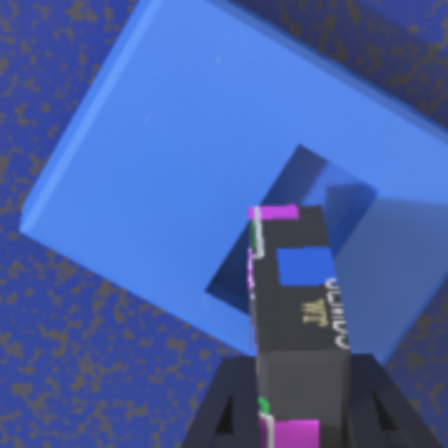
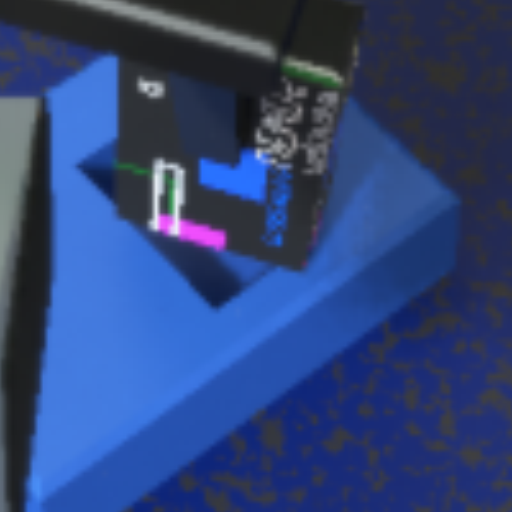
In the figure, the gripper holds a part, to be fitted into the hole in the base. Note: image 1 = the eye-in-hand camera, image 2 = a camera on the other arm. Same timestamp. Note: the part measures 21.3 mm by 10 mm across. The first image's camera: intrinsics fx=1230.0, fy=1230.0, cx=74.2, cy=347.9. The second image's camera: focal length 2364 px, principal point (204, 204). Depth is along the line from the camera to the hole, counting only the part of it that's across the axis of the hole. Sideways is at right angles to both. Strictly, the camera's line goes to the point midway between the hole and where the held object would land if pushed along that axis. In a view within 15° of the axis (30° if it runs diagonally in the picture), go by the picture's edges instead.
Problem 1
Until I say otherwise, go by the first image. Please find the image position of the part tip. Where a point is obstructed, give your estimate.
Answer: (284, 272)
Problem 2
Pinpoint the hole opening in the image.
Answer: (290, 242)
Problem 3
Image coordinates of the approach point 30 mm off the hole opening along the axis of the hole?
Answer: (329, 317)
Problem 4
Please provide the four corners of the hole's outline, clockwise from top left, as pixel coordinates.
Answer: (299, 143), (380, 191), (282, 334), (203, 291)
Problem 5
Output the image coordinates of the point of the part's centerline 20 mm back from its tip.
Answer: (292, 341)
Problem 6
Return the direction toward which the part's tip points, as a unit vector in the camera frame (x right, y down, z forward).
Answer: [0.09, -0.50, 0.86]
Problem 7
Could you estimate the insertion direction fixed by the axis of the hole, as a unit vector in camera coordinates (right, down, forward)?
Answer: [0.01, -0.38, 0.92]
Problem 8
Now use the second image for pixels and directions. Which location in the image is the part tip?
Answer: (222, 210)
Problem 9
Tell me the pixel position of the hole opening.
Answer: (192, 202)
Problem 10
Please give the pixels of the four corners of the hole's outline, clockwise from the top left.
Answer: (74, 164), (171, 100), (314, 240), (215, 311)
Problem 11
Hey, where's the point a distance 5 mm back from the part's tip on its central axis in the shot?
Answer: (224, 189)
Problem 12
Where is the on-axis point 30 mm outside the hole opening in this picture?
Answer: (175, 33)
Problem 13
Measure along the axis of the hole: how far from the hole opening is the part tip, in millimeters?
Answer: 1.8 mm
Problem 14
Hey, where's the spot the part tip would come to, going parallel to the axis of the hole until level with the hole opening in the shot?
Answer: (222, 219)
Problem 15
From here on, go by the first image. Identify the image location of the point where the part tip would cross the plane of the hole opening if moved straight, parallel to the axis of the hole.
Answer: (282, 268)
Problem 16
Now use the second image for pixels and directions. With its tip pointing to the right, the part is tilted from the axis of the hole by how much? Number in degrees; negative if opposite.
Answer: -5
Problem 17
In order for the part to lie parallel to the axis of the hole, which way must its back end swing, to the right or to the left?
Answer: left
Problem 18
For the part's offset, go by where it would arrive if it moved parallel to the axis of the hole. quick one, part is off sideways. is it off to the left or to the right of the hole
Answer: to the right
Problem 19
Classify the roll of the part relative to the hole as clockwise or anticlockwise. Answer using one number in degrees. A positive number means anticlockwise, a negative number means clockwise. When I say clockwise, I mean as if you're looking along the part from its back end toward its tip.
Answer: 34
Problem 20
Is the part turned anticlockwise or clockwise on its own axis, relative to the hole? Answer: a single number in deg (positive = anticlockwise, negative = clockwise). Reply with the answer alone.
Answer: 34
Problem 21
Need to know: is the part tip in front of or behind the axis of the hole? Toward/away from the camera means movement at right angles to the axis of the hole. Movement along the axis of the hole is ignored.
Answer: in front
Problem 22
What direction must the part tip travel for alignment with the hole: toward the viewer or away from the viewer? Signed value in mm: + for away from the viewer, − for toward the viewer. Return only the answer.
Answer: 2.6
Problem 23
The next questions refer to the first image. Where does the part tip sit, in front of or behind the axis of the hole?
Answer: behind
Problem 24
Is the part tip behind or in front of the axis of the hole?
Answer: behind
